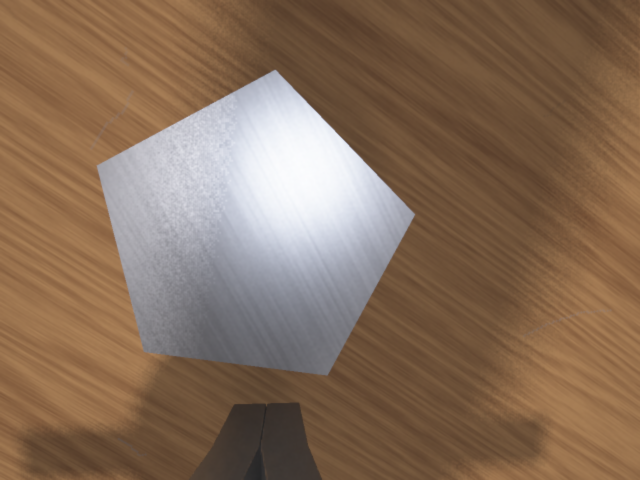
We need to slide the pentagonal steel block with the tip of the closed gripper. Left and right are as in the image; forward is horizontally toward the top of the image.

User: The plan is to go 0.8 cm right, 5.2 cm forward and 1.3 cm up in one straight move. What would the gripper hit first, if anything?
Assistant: The pentagonal steel block
